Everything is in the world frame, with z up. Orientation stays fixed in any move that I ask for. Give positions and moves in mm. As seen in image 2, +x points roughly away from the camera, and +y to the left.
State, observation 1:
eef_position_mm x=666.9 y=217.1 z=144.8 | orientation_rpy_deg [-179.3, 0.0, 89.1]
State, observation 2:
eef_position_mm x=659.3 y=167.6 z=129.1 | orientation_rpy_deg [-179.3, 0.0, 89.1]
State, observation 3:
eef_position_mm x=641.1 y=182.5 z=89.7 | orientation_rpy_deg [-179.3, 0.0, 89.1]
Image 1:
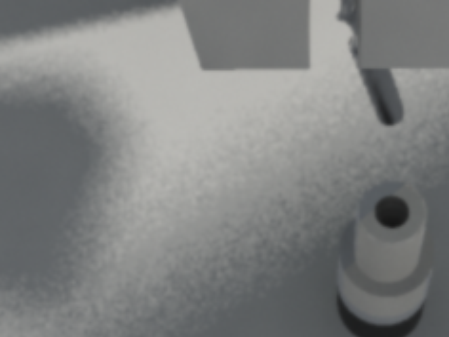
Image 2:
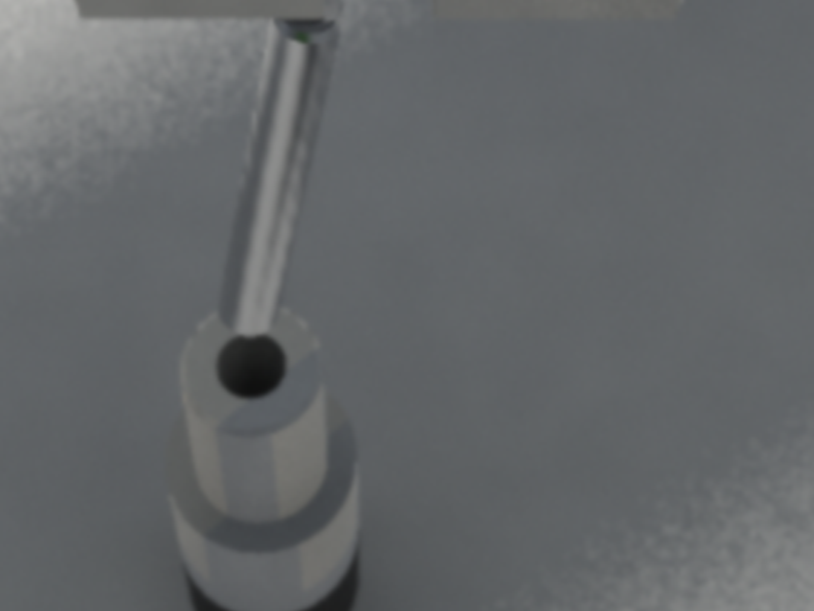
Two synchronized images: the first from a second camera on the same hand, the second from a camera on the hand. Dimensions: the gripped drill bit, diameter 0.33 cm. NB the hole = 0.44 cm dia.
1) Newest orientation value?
[-179.3, 0.0, 89.1]
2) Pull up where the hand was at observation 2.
x=659.3 y=167.6 z=129.1
